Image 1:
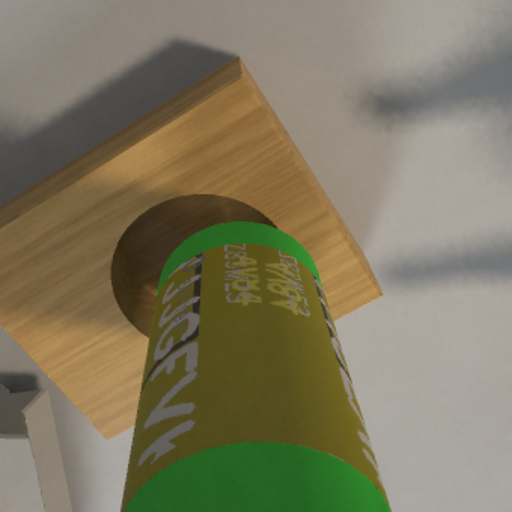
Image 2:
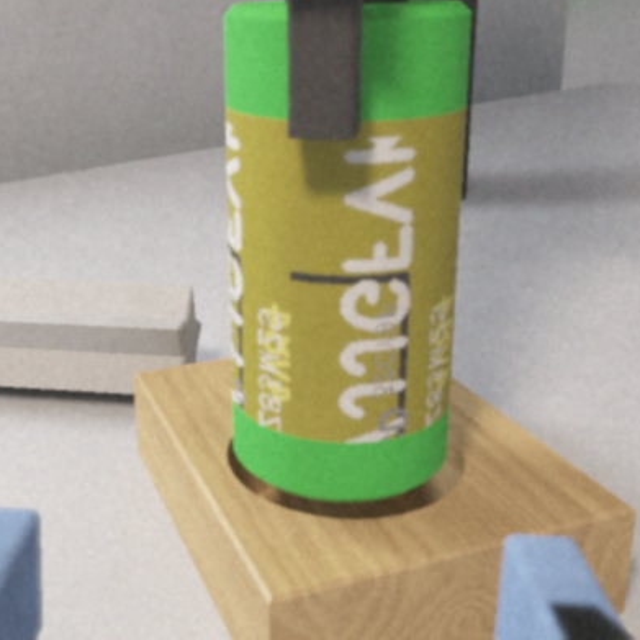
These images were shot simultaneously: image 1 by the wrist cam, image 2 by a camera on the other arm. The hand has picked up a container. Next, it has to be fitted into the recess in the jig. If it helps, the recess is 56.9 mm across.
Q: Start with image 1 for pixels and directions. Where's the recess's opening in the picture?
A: (203, 278)
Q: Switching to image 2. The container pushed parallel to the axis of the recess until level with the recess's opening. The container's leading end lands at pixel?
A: (338, 475)
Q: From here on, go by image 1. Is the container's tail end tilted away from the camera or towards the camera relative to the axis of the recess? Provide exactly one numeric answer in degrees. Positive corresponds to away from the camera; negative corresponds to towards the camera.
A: 0
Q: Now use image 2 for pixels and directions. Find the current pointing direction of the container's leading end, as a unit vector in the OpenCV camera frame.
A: [0.02, 0.96, 0.29]
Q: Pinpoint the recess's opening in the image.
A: (344, 451)
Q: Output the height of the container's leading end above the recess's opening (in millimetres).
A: 7.0 mm
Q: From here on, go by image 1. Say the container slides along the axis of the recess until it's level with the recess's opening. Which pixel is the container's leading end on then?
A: (238, 278)
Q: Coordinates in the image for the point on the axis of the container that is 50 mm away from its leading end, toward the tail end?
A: (247, 420)
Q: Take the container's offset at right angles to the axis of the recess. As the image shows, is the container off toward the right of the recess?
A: Yes
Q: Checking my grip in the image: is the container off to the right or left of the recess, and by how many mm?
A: Right, 11.0 mm
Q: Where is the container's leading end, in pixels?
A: (239, 290)
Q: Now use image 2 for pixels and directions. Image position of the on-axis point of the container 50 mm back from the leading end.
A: (342, 238)
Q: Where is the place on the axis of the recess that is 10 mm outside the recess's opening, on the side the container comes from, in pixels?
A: (344, 414)
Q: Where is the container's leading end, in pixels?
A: (338, 448)
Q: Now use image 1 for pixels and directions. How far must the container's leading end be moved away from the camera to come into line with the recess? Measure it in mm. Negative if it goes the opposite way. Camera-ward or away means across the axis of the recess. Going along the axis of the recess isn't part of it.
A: -0.2
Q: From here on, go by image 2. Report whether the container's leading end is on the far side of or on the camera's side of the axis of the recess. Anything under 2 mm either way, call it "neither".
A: Camera's side
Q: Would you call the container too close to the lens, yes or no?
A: Yes
